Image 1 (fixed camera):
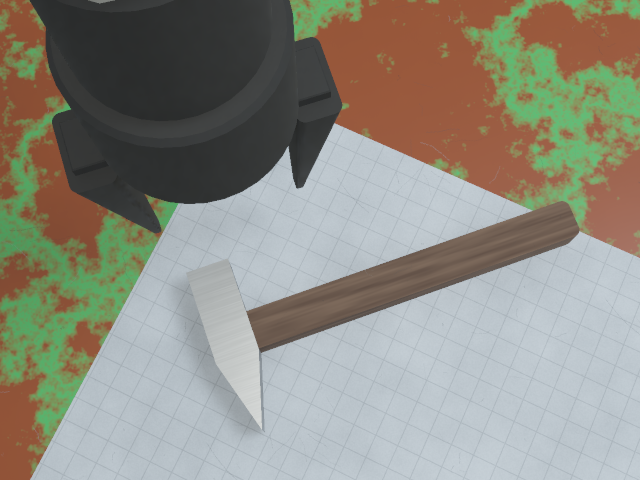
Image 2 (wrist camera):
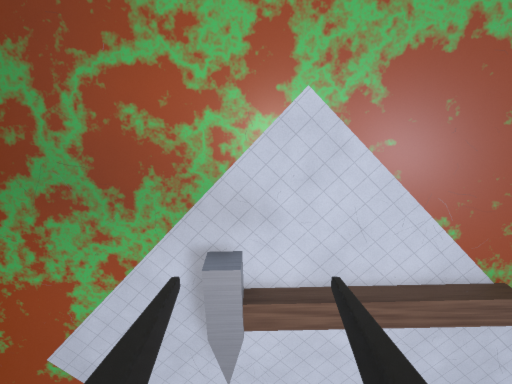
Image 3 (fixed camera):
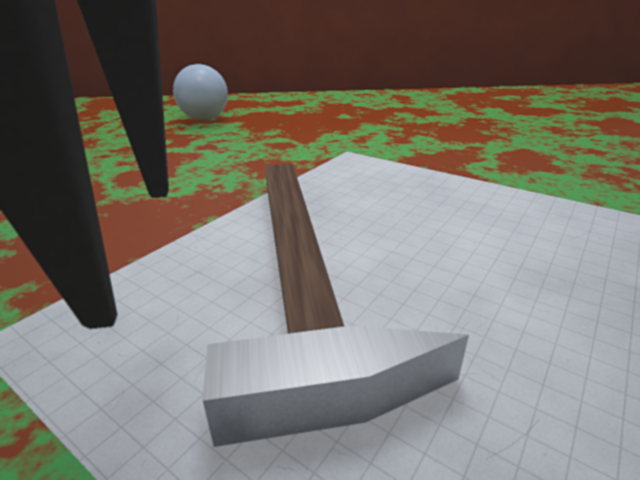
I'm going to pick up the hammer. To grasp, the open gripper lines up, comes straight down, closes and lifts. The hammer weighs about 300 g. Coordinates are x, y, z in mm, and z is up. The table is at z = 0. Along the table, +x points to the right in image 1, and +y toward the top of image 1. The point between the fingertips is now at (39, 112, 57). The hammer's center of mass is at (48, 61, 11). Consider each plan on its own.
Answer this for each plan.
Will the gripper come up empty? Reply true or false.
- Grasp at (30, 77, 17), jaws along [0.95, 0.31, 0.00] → false
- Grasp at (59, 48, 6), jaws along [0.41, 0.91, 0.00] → true
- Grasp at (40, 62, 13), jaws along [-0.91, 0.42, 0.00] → true
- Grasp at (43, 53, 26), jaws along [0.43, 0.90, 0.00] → true
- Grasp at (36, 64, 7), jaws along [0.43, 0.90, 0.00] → false
